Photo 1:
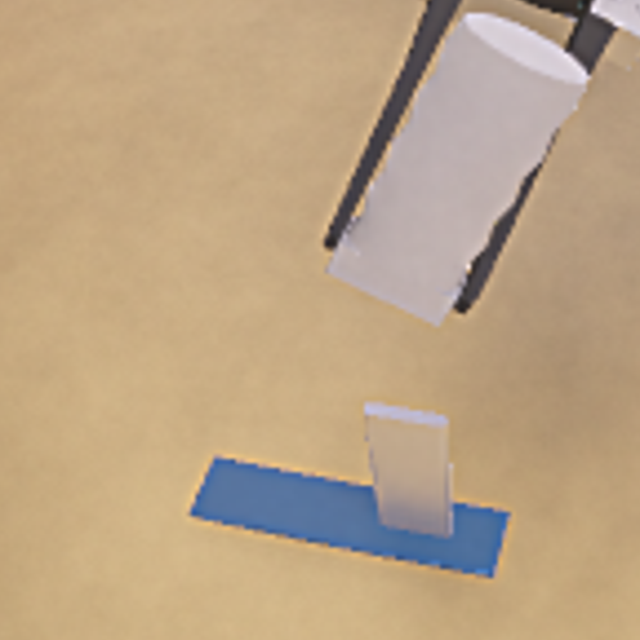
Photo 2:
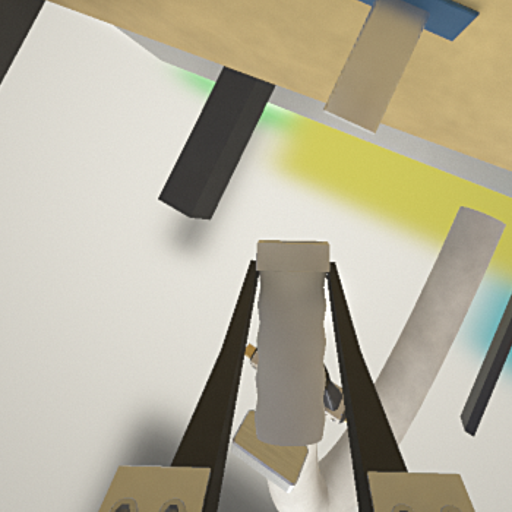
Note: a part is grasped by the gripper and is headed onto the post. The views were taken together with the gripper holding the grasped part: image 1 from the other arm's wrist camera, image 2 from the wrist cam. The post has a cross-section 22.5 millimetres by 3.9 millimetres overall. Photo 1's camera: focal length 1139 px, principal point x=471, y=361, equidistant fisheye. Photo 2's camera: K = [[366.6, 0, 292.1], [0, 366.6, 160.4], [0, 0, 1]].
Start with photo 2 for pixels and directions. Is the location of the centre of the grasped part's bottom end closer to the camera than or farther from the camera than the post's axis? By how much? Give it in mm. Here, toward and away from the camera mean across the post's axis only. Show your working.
Photo 2: leading end at x=293, y=241, post at x=348, y=122
Photo 1: leading end at x=388, y=285, post at x=405, y=414
Let g be the gap along the axis, d the offset away from photo 2's camera, and s the offset to the right in photo 2
s ≈ 0.1 mm
In photo 2 it looks 51.5 mm out along the axis: 0.98 g + 0.22 d = 51.5
In photo 1 it looks 28.8 mm out along the axis: 0.63 g - 0.74 d - 0.23 s = 28.8
Solving: g = 51.5 mm, d = 4.9 mm
Answer: 4.9 mm farther
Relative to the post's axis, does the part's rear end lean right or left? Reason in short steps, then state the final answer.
Leading end at x=293, y=241
50 mm back along its center line: x=290, y=374
If it were straight, that would be at x=237, y=360
The difference has a component of 54.0 px right
At about 2.63 px/mm, that's 54.0 / 2.63 = 20.5 mm
Its rear end leans asin(20.5 / 50) = 24° that way, so its leading end points left
Answer: right
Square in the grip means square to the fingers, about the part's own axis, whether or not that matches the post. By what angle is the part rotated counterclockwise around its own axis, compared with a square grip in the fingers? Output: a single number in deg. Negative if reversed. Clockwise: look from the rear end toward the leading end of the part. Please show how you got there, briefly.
Across its leading end, its midline runs from x=257, y=241 to x=328, y=242
Square in the fingers, that would run from x=257, y=241 to x=328, y=242
So it's rolled about 0°
Answer: 0
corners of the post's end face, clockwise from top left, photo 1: x=366, y=401, x=448, y=416, x=445, y=427, x=362, y=413
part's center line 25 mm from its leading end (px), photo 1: x=429, y=213
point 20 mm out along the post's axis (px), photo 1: x=400, y=363
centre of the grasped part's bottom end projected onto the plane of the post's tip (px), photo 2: x=347, y=124
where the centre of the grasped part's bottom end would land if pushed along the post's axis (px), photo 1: x=401, y=429
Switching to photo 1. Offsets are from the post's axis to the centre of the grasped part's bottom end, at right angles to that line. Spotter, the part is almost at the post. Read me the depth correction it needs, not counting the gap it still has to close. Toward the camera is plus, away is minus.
-4.7 mm
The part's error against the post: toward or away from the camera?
Toward
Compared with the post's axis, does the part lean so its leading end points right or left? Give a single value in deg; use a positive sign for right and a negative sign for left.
-23
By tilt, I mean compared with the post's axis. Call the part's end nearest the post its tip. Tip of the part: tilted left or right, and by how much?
Left by 23°
